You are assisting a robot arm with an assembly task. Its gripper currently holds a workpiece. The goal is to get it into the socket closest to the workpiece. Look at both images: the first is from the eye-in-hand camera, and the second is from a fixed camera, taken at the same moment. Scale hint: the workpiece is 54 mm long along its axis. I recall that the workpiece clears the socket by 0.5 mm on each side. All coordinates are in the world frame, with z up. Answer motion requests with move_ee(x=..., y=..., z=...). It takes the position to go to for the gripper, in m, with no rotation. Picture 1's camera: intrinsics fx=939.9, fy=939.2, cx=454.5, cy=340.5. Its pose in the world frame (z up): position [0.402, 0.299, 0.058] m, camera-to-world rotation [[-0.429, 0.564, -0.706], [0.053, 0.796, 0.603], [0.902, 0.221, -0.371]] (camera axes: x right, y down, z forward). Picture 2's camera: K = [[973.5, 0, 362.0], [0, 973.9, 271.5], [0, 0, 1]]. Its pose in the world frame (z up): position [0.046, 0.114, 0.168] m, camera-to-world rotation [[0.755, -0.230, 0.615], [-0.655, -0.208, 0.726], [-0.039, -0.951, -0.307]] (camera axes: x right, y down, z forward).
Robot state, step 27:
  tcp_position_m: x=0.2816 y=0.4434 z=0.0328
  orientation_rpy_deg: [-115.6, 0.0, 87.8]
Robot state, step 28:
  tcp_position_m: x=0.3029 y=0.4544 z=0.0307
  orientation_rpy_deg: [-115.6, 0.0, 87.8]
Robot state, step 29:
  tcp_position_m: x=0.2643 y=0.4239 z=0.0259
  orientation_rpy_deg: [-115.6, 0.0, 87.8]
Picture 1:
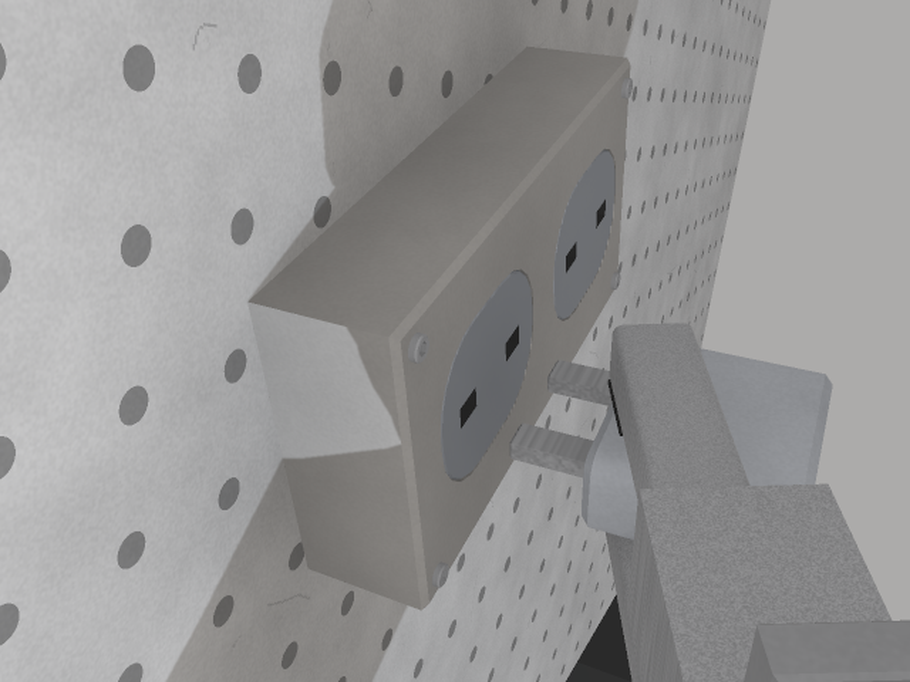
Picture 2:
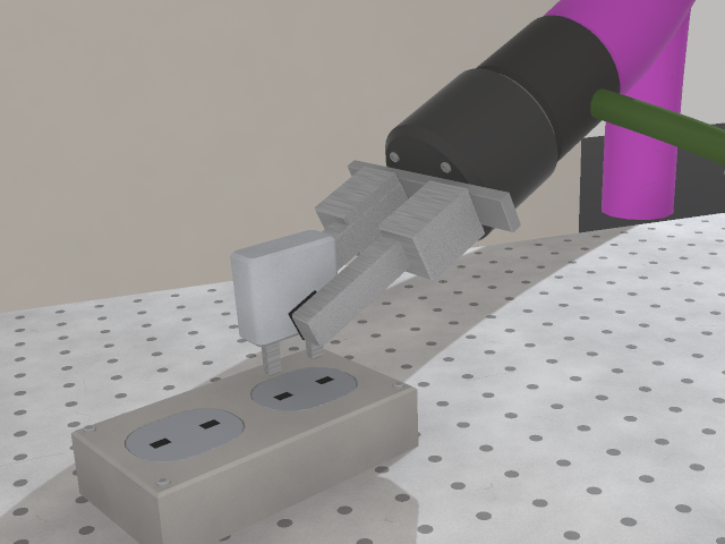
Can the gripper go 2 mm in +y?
move_ee(x=0.2643, y=0.4259, z=0.0259)

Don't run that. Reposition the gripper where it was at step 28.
move_ee(x=0.3029, y=0.4544, z=0.0307)

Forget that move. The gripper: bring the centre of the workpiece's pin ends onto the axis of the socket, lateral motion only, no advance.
move_ee(x=0.2644, y=0.4182, z=0.0259)
